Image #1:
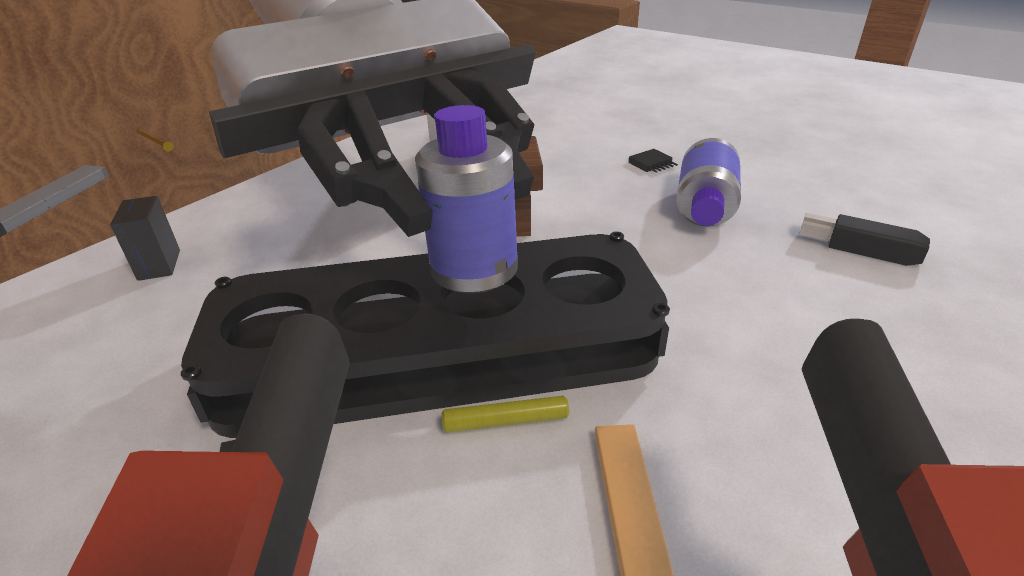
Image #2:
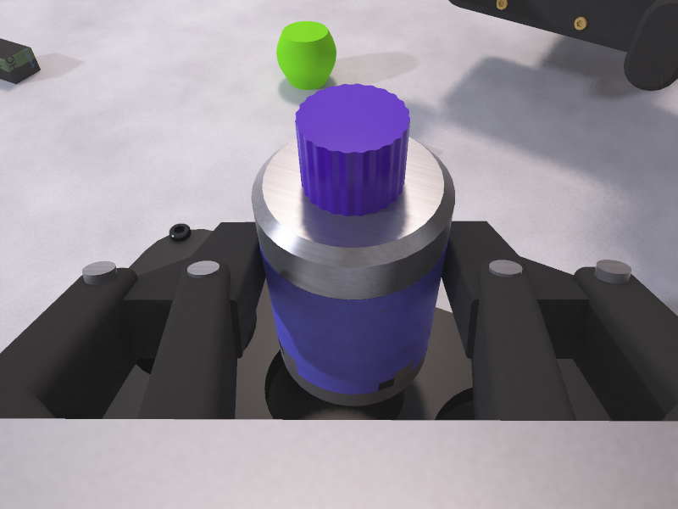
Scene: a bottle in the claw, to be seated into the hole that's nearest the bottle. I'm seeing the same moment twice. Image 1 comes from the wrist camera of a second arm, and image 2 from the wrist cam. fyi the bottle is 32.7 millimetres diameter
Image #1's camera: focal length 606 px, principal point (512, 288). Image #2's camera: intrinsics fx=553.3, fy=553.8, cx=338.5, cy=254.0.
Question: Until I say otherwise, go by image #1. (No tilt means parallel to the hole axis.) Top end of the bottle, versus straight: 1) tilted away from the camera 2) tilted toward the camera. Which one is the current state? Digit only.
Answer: 1

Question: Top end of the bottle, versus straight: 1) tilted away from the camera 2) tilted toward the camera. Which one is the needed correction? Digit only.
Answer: 2

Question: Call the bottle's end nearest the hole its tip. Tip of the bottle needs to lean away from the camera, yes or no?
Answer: Yes

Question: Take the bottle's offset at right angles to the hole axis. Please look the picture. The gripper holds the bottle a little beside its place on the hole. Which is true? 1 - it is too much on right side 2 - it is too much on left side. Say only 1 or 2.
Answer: 2

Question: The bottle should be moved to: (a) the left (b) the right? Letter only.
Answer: b

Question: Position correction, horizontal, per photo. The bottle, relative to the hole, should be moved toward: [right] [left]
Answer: Right

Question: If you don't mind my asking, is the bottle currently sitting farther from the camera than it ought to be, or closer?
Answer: closer

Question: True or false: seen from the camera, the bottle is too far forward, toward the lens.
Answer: True
